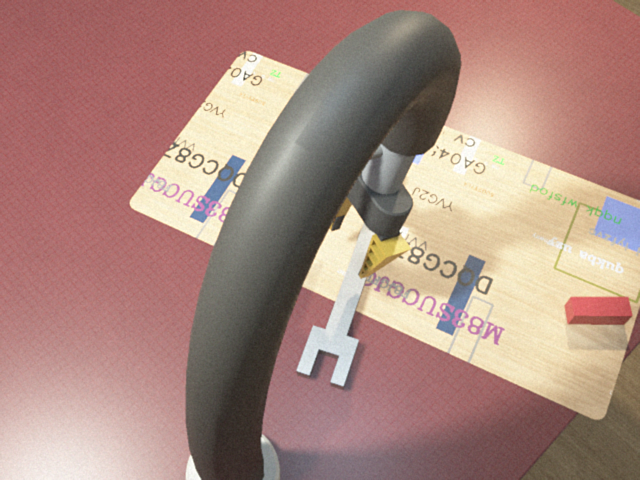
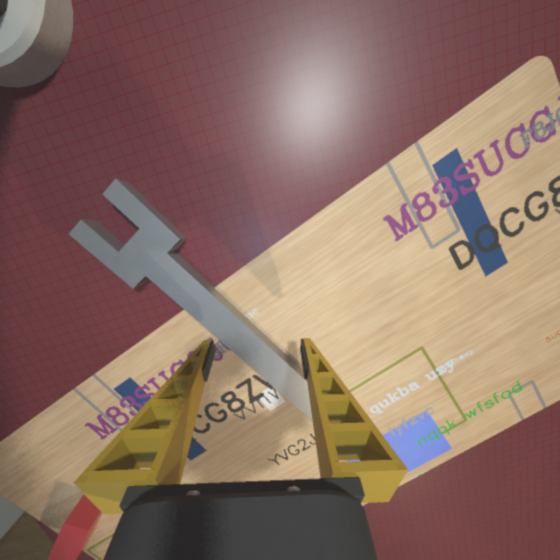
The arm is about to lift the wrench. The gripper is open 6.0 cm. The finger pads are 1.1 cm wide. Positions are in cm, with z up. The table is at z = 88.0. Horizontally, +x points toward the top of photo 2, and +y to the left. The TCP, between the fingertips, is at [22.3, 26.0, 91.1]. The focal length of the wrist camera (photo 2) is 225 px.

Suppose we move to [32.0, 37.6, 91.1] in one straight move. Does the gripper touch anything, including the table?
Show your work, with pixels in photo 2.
Path of the gripper's tip: [257, 344] to [54, 199]
Height above the table: 3.1 cm to 3.1 cm
Nothing is in the way.
Answer: No.
